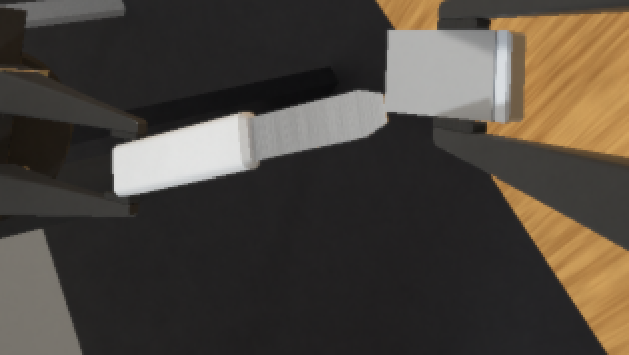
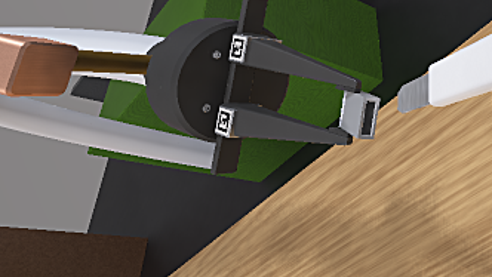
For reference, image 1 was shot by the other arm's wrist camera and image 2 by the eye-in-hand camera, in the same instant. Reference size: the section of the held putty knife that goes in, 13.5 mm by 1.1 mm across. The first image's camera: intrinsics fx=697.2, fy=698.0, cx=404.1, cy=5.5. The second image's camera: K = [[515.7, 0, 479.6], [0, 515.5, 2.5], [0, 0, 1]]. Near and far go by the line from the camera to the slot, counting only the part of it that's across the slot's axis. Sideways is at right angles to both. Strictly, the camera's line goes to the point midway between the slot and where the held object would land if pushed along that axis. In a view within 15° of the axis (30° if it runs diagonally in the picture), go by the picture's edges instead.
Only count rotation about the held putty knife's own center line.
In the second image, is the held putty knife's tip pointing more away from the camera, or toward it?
away
